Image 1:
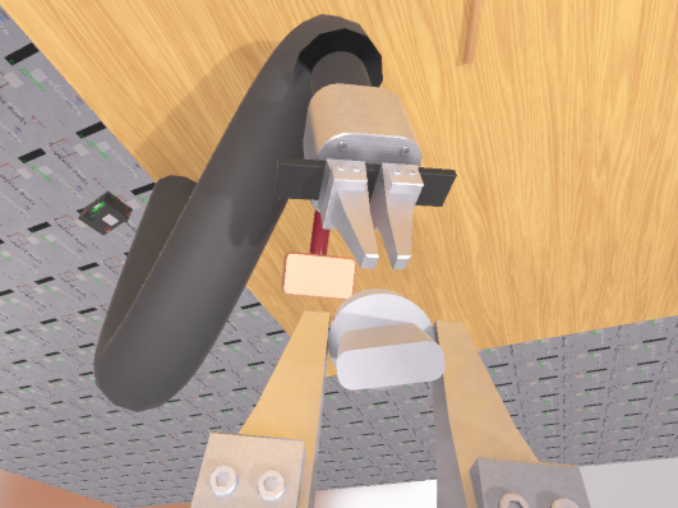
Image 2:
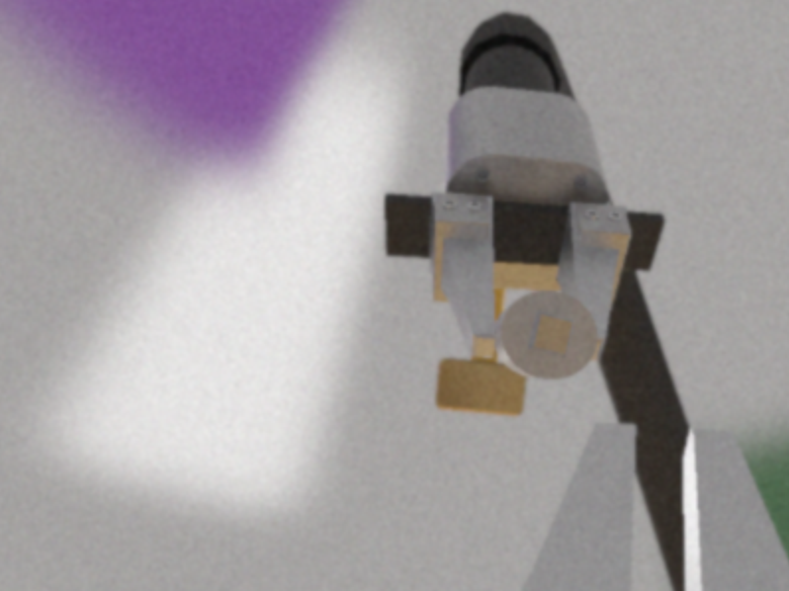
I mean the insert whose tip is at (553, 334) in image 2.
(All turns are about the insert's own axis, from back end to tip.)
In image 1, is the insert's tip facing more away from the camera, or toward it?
away
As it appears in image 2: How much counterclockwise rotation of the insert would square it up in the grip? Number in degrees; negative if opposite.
+11.6
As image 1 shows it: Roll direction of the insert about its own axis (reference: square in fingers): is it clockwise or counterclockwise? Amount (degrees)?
counterclockwise, 11.6°
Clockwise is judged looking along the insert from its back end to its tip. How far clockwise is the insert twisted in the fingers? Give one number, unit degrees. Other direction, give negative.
-11.6
